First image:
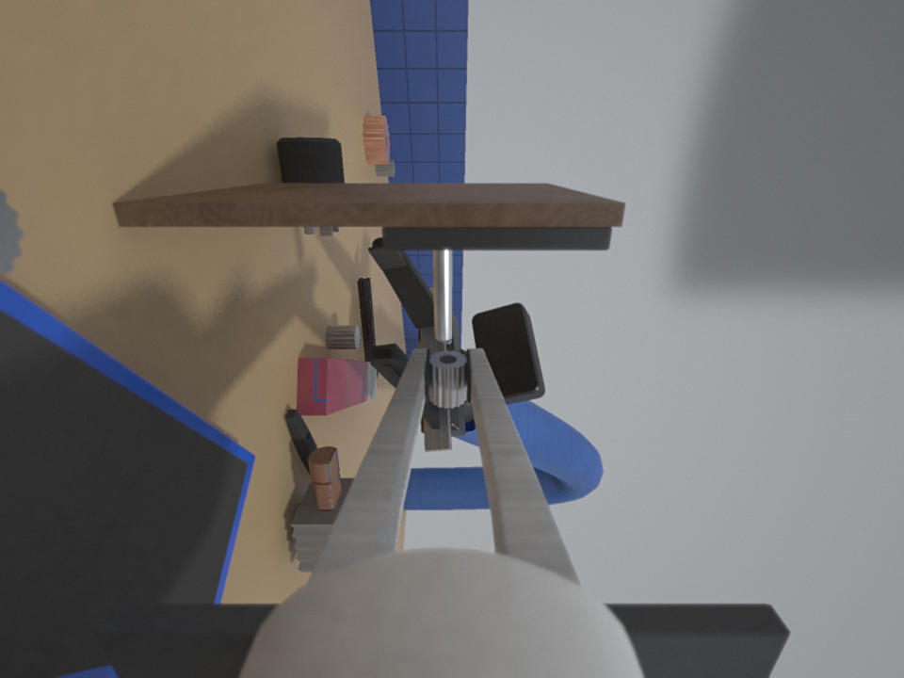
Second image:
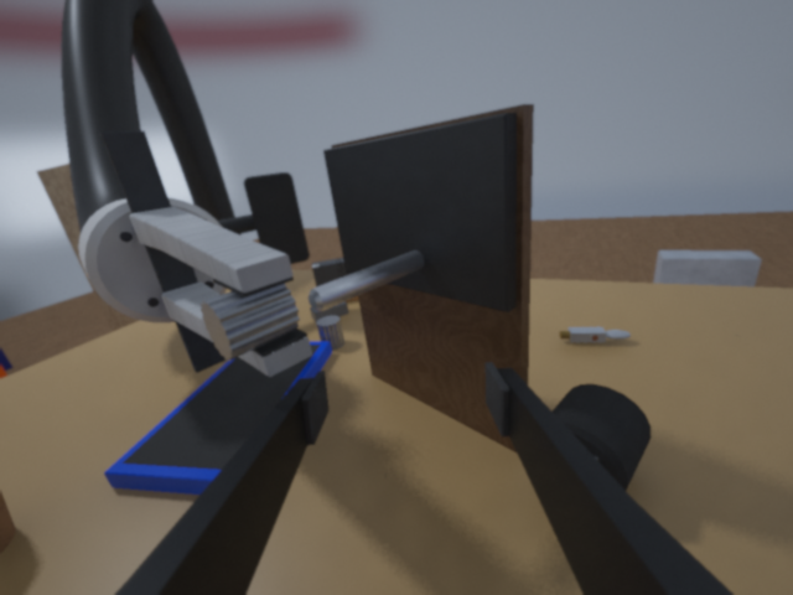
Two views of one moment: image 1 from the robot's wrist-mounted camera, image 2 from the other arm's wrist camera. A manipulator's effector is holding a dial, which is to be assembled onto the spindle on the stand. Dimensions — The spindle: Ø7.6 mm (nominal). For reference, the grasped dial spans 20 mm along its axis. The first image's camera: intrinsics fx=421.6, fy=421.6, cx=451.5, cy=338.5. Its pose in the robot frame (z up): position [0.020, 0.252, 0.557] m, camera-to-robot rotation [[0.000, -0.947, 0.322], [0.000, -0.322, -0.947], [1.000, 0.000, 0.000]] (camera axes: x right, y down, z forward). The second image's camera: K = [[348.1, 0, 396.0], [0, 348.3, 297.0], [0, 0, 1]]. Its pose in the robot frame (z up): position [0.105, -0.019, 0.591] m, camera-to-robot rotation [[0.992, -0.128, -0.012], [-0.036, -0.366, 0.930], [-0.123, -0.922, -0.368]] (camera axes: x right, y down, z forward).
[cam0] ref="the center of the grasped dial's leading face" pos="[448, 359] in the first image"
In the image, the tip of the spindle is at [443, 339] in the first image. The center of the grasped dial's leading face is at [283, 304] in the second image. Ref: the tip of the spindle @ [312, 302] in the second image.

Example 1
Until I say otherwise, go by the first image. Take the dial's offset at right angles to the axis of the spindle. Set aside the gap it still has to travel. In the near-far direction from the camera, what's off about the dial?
It's too near the camera.
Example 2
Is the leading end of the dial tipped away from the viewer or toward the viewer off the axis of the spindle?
Toward
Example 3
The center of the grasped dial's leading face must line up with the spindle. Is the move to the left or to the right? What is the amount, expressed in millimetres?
2.0 mm left
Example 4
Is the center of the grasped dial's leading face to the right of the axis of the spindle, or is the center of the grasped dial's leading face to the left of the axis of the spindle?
Right
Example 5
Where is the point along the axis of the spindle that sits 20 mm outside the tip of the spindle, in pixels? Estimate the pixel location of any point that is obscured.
[443, 381]
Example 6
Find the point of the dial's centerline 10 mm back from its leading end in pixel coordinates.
[448, 379]
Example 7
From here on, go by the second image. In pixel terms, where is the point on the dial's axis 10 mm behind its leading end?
[251, 317]
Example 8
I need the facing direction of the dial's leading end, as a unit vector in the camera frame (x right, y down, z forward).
[0.68, -0.35, 0.64]
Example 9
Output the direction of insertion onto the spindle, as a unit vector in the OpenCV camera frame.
[0.71, -0.34, 0.61]
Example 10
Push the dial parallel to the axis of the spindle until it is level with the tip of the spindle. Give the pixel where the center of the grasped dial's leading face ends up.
[307, 294]
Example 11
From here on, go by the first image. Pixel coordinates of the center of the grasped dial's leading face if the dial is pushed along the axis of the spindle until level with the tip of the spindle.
[447, 342]
